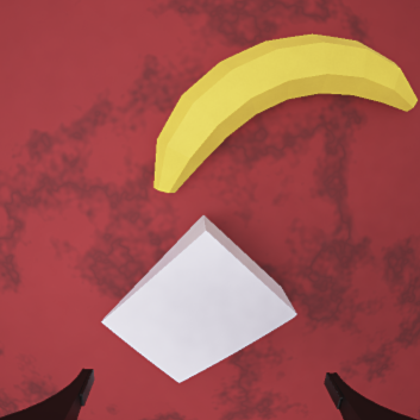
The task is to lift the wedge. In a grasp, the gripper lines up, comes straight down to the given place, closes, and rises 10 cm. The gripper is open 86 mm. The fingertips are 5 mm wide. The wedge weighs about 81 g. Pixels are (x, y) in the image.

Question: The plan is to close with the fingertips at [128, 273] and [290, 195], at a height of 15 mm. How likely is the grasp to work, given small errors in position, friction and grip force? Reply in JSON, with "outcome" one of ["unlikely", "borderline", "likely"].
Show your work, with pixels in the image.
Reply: Way in: clear.
The fingers overlap it by 20 mm from their tips.
They only catch its edge, so the first finger pushes it aside.
Answer: {"outcome": "unlikely"}
